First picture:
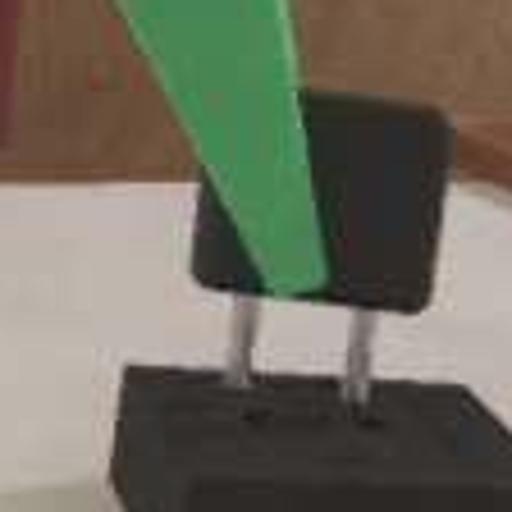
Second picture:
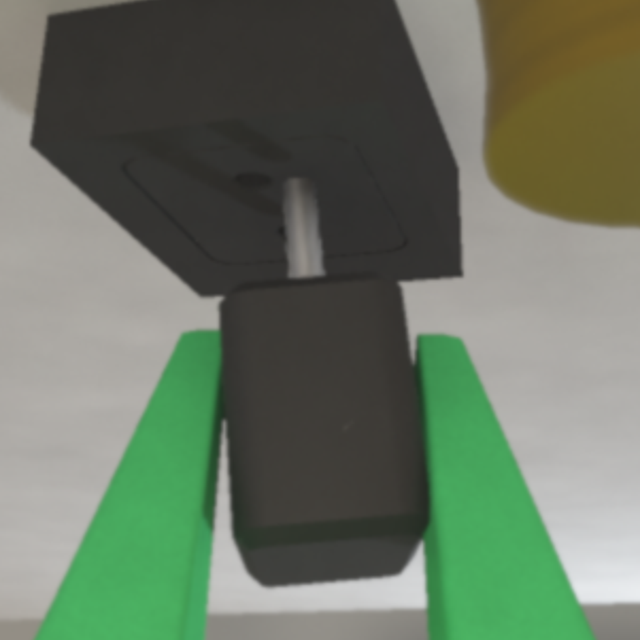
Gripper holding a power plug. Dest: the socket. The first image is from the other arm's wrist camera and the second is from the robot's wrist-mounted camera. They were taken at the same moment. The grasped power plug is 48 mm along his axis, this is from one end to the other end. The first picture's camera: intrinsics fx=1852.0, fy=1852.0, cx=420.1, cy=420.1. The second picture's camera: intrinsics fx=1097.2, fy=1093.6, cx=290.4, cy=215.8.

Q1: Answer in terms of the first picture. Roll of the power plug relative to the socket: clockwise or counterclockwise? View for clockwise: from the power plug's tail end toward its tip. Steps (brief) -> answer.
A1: Across its tip, its midline runs from (223, 387) to (365, 404)
Matched to the socket, that would run from (225, 392) to (362, 399)
So it's rolled about 16° clockwise
=> clockwise
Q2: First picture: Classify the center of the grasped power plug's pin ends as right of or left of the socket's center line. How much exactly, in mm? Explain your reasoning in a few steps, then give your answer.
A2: Tip at (294, 395), socket at (317, 421)
Gap along the axis ≈ 2.4 mm
Pushed straight in, it lands at (292, 409)
Its miss has a component of 26.4 px left
Scale that way ≈ 6.21 px/mm
Offset = 26.4 / 6.21 = 4.3 mm
=> left, 4.3 mm
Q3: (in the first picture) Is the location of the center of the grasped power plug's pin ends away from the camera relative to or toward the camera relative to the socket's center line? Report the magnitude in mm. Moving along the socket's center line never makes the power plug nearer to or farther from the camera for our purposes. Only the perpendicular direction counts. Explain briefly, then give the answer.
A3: The first picture: tip at (294, 395), socket at (317, 421)
The second picture: tip at (299, 212), socket at (274, 208)
Let g be the gap along the axis, d the offset away from the first picture's camera, and s the offset to the right in the first picture
s ≈ -4.3 mm
In the first picture it looks 3.4 mm out along the axis: 0.94 g + 0.34 d = 3.4
In the second picture it looks 3.6 mm across the axis (right is positive): 1.0 d - 0.02 s = 3.6
Solving: g = 2.3 mm, d = 3.5 mm
=> away, 3.5 mm
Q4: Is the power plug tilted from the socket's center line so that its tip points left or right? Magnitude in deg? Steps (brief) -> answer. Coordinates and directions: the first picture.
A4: Tip at (294, 395)
30 mm back along its center line: (318, 212)
If it were straight, that would be at (325, 217)
The difference has a component of 7.9 px left
At about 6.38 px/mm, that's 7.9 / 6.38 = 1.2 mm
Its tail end leans asin(1.2 / 30) = 2° that way, so its tip points right
=> right, 2°
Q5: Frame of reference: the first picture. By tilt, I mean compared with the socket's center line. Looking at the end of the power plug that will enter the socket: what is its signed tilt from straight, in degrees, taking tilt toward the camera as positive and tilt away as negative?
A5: 6°
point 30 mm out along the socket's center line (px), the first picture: (348, 241)
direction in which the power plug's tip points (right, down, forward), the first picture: [-0.14, 0.96, 0.23]
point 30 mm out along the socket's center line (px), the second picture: (266, 409)
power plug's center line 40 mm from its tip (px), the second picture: (326, 494)
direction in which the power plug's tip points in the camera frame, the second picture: [-0.08, -0.90, 0.43]
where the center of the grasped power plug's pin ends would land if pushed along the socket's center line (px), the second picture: (299, 197)
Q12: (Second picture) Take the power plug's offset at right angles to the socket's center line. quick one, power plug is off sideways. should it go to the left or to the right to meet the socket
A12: to the left
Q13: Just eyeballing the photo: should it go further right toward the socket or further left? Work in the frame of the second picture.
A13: It should go further left.
